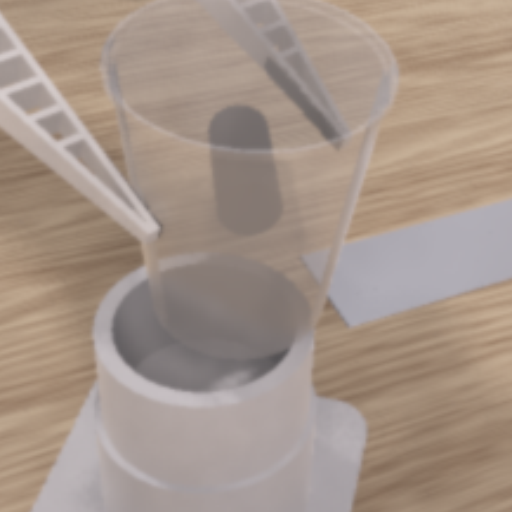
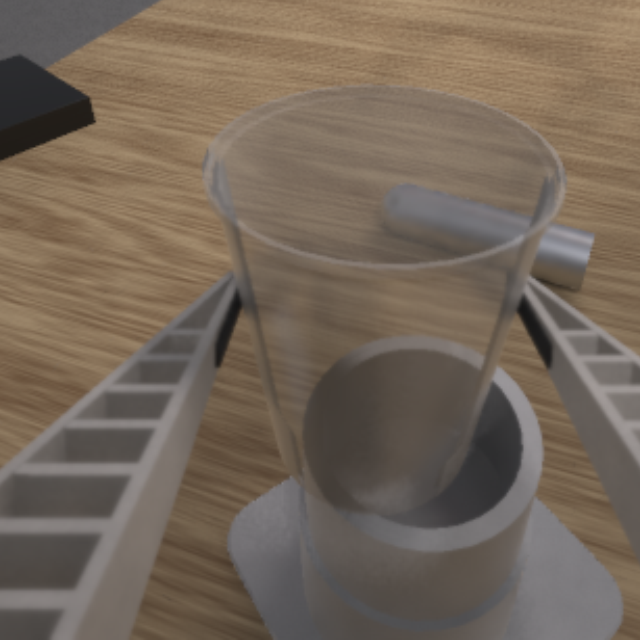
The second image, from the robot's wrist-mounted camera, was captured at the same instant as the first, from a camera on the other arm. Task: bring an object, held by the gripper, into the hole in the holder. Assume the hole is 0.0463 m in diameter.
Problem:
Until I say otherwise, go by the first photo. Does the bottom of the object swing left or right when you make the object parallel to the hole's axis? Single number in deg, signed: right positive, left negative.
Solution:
2
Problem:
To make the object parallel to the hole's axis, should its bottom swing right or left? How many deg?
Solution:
Right, 2 degrees
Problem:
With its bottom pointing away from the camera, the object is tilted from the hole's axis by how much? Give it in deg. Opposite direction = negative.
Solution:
3
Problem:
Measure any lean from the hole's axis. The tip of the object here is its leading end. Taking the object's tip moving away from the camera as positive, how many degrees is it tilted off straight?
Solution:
3°
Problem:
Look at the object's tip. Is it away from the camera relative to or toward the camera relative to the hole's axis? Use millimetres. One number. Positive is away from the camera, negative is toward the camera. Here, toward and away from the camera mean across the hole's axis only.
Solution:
7.9
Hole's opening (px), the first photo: (205, 323)
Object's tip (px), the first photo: (238, 294)
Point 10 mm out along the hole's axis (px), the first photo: (204, 294)
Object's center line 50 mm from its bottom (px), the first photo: (247, 139)
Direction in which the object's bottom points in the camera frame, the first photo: [-0.09, 0.75, 0.66]
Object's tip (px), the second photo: (372, 423)
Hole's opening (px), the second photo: (421, 427)
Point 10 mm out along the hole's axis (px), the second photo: (424, 399)
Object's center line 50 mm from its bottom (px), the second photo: (379, 249)
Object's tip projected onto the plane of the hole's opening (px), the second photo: (371, 430)
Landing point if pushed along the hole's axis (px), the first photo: (238, 301)
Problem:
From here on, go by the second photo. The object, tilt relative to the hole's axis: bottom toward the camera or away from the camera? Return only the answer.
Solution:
Toward
